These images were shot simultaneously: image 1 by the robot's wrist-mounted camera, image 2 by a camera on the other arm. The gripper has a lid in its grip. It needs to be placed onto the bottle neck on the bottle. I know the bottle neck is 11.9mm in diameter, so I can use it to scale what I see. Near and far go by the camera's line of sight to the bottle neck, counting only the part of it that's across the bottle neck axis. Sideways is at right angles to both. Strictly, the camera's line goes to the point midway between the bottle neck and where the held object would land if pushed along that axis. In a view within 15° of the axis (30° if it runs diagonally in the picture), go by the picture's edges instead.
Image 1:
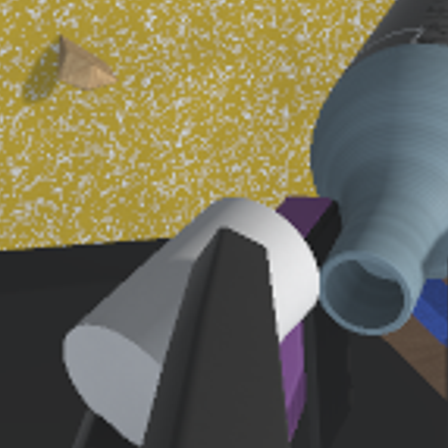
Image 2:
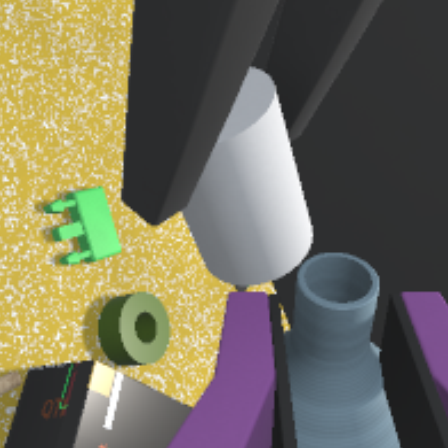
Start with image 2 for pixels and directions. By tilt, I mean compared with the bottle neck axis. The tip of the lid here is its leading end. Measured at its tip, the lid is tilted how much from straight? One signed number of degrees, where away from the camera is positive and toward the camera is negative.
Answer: +7°

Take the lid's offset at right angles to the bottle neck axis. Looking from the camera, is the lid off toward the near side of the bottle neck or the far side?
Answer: Far side

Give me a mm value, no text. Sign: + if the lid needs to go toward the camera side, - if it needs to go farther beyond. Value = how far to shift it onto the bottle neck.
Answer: 3.7

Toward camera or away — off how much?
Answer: 3.7 mm away from the camera.

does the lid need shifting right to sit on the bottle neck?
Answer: yes

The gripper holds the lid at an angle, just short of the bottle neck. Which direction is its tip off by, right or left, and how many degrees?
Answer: Right, 14 degrees

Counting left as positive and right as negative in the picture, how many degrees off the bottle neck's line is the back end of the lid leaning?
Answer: 14°
